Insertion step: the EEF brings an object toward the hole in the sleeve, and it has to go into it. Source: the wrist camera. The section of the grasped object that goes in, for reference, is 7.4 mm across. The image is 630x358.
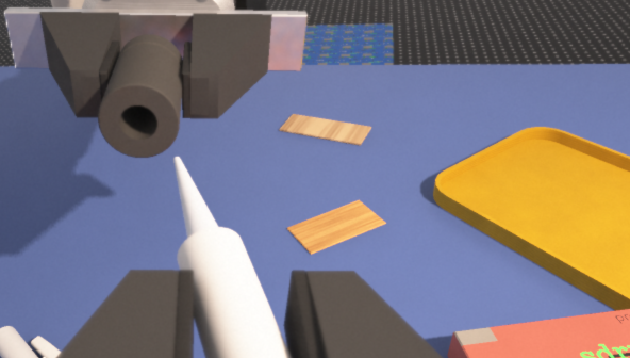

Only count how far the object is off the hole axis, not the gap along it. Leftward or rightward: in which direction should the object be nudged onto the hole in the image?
Leftward

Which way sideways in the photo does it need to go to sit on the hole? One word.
left

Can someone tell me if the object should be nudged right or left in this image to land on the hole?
It should be nudged left.

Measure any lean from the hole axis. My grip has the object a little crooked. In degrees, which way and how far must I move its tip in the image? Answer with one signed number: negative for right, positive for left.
-15°

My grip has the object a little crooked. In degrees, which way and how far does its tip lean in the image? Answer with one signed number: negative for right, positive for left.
15°

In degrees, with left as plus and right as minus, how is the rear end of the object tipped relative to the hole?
-15°

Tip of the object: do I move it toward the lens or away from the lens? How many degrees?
Away from the lens, 4°

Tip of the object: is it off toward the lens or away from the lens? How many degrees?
Toward the lens, 4°

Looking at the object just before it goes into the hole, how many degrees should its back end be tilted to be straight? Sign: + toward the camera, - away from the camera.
+4°
